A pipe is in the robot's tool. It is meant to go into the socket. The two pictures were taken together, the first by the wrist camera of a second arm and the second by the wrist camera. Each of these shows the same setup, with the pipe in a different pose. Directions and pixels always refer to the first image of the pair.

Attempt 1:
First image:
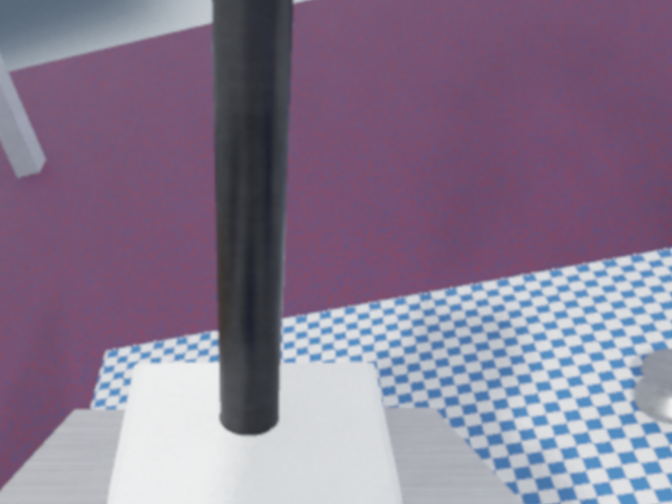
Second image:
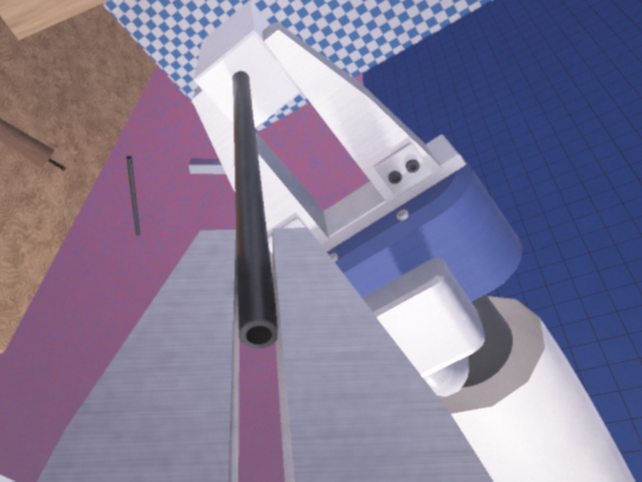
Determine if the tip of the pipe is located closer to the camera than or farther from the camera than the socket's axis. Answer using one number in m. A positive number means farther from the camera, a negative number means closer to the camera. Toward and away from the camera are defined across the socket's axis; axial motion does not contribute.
0.0000

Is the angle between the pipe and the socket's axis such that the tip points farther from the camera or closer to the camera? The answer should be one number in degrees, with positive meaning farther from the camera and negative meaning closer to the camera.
1

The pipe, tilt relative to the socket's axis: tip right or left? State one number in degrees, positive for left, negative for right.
1

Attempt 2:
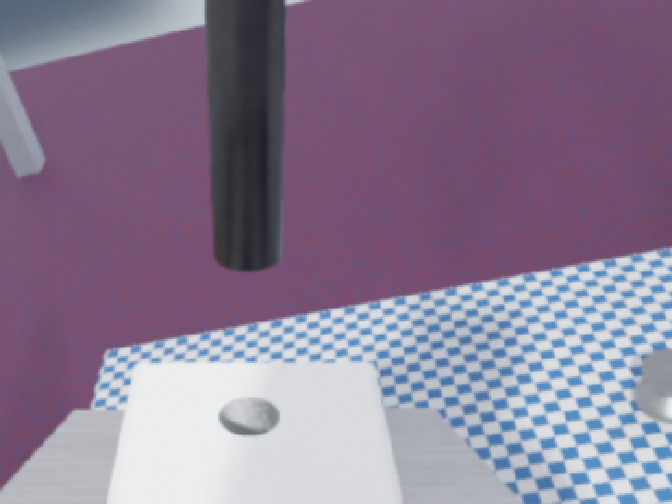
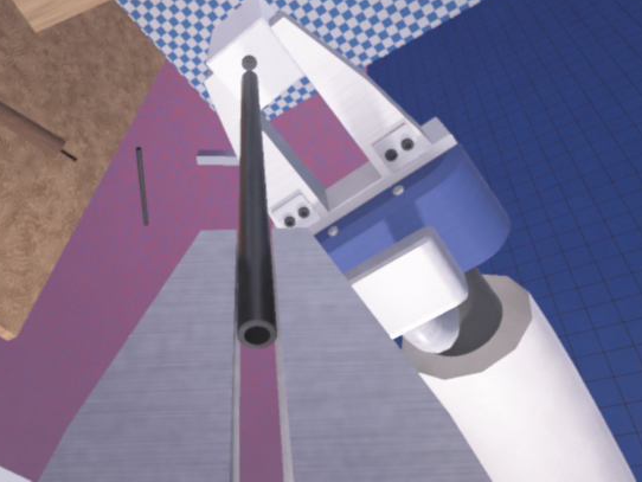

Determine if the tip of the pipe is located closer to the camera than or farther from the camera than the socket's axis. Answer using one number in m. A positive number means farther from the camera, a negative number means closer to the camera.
0.0000

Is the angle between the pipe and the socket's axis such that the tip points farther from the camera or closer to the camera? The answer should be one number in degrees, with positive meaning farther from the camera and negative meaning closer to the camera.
0

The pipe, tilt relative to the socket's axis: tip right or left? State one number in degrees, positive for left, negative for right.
0
